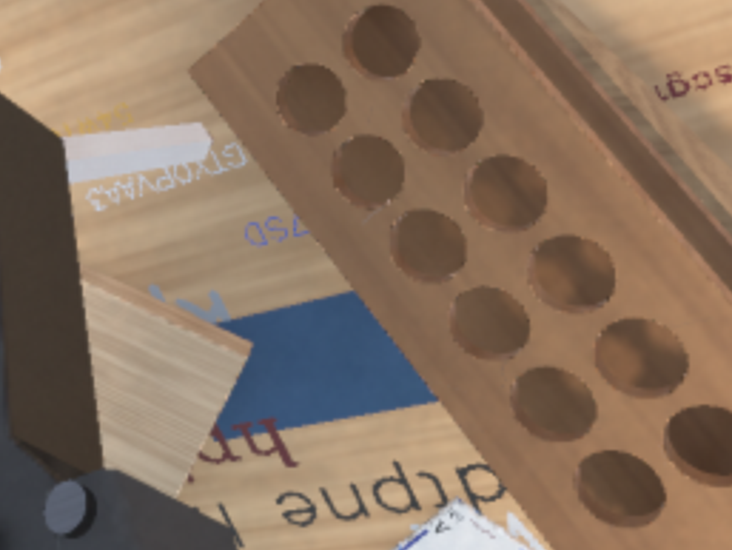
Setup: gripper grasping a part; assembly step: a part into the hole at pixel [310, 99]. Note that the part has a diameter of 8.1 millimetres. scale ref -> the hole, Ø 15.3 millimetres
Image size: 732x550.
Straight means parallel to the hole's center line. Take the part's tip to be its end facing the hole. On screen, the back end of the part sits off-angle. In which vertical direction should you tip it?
Down
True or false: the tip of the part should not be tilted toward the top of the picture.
False
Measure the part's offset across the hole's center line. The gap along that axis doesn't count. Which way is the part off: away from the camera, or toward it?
away
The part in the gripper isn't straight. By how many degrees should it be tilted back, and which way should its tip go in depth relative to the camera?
6°, tip toward the camera
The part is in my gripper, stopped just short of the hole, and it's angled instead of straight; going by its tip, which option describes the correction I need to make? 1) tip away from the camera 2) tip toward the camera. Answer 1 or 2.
2
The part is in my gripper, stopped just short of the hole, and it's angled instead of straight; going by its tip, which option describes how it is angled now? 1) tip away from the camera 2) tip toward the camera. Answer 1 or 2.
1
